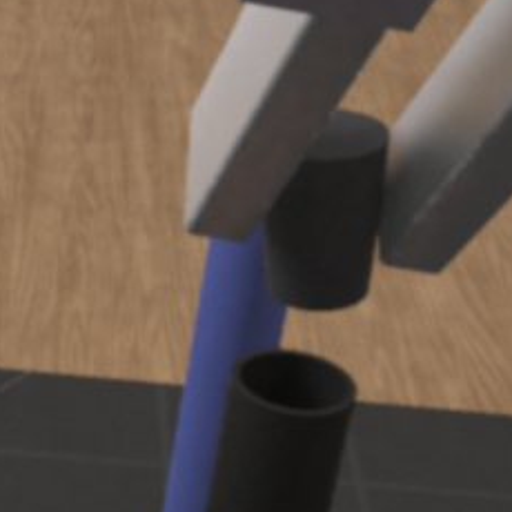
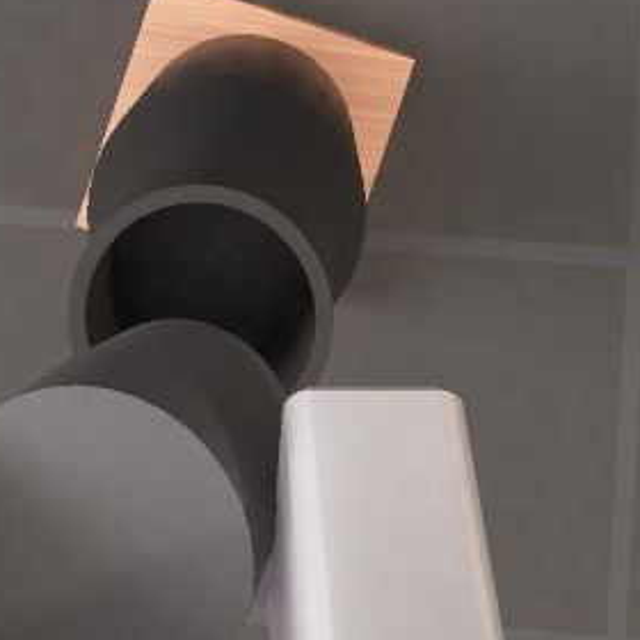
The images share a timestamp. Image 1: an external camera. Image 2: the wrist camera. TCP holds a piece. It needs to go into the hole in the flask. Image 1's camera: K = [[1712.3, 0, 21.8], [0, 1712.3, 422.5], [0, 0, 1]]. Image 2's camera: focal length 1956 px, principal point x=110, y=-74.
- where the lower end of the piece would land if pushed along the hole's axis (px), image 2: x=196, y=365
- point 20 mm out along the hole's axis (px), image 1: x=315, y=276
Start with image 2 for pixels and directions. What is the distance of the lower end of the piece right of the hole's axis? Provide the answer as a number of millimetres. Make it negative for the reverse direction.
-0.2
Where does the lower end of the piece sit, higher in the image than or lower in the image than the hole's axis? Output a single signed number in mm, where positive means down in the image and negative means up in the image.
3.9
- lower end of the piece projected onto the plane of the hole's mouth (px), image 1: x=296, y=393
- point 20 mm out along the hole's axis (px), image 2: x=184, y=378
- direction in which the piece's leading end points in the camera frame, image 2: [0.24, -0.01, 0.97]
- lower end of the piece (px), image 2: x=180, y=433
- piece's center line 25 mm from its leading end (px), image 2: x=92, y=546
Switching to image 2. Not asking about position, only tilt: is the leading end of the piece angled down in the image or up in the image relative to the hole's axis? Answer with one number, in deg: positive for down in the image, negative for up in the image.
0
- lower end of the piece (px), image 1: x=317, y=287
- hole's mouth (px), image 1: x=293, y=380
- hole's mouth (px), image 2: x=199, y=317
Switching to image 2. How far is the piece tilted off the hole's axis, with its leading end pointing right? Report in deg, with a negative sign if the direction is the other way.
8
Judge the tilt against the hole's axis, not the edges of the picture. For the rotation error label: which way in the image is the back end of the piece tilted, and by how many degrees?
Left, 8°
